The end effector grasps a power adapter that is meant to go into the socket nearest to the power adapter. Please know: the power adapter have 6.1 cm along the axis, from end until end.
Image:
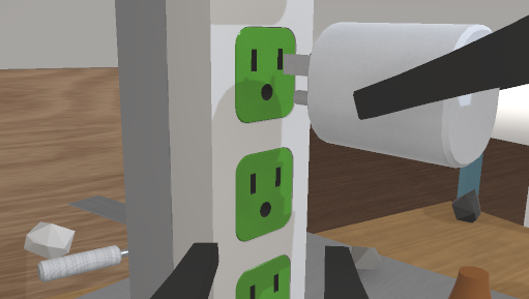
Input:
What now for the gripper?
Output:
It's lined up and straight, so push it straight in.
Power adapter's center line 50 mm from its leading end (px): [437, 94]
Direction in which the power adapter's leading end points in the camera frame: [-0.75, -0.18, 0.64]
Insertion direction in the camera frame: [-0.76, -0.17, 0.63]
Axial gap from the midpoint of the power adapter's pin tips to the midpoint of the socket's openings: 1.33 cm
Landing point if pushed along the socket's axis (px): [268, 75]
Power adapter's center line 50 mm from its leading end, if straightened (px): [437, 94]
